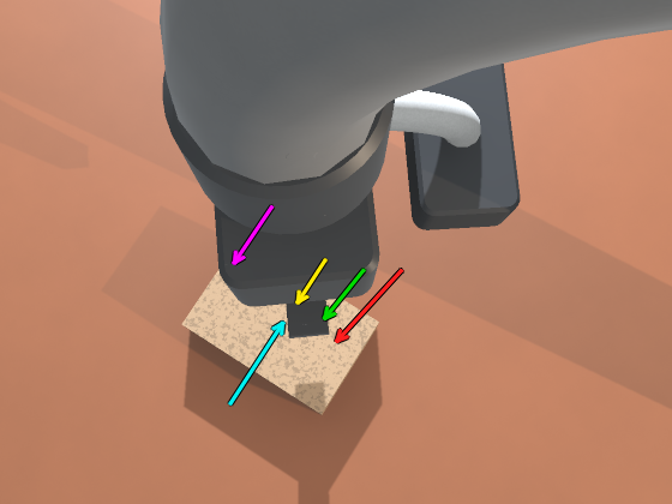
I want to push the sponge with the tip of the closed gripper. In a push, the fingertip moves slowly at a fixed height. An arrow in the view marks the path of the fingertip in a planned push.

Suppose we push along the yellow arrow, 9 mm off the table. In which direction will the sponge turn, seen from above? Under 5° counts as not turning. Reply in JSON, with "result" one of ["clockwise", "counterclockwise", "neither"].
{"result": "neither"}
